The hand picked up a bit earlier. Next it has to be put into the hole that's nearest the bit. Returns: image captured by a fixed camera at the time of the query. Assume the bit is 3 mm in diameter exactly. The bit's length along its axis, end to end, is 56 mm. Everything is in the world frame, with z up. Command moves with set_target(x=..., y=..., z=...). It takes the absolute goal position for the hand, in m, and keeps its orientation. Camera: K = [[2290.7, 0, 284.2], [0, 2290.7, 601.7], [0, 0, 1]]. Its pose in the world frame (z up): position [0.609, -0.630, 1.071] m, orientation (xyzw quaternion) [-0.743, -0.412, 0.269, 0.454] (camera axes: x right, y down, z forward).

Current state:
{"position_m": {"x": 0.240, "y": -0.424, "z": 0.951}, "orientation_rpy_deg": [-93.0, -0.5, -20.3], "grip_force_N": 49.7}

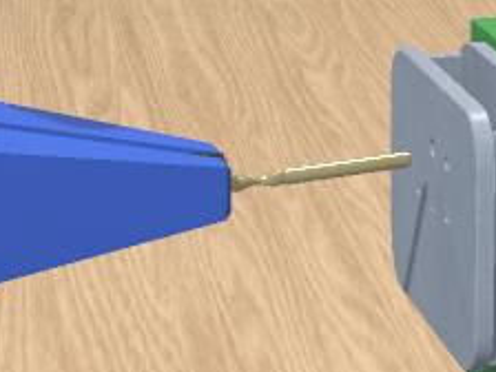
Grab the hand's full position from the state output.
{"x": 0.240, "y": -0.424, "z": 0.951}

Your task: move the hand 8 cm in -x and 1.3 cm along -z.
set_target(x=0.160, y=-0.424, z=0.938)
